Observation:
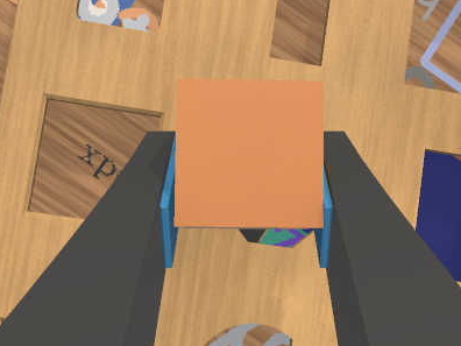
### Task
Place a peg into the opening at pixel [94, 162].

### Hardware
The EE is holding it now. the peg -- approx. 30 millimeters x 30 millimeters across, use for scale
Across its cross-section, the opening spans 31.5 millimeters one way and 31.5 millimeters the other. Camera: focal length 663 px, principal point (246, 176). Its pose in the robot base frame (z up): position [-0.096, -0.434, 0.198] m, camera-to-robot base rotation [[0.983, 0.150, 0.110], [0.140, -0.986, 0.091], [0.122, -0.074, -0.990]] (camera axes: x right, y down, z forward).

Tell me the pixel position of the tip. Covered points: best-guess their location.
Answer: (241, 174)
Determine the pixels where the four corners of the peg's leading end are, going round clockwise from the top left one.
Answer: (188, 120), (295, 121), (295, 229), (186, 228)
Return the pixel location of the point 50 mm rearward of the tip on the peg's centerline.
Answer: (249, 152)
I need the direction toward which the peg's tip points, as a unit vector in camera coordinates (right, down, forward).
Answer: [-0.04, 0.09, 1.00]
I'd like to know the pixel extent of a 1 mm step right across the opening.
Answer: 3.7
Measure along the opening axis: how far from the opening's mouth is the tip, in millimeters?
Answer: Unclear when looking along the axis: probably 0 to 11 mm. A look from the side would help.
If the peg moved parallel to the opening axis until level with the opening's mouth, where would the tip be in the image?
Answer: (240, 175)
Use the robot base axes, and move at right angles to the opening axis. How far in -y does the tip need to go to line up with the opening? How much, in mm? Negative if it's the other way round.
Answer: 2.6
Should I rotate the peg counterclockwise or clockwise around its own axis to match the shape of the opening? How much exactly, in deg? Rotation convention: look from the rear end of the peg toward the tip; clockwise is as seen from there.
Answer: clockwise, 7.6°
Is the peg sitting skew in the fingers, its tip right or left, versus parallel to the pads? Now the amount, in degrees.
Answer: left, 2.3°
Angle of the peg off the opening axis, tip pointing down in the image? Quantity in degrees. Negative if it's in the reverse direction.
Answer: 0.6
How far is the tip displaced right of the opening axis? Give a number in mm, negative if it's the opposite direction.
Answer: 40.3
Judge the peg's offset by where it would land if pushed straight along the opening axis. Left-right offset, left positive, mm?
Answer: -40.3 mm
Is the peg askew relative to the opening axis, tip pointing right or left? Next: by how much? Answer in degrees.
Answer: right, 4.7°
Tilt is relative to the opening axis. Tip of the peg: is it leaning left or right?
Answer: Right.
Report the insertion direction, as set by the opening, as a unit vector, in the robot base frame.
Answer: [0.00, 0.00, -1.00]
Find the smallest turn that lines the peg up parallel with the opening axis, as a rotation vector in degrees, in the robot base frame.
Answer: [0, 5, 0]
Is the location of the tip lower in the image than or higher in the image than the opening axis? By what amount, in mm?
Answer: lower, 3.1 mm
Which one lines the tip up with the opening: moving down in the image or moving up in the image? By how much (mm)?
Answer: up, 3.1 mm
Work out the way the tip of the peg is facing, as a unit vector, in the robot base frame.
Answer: [0.08, 0.00, -1.00]
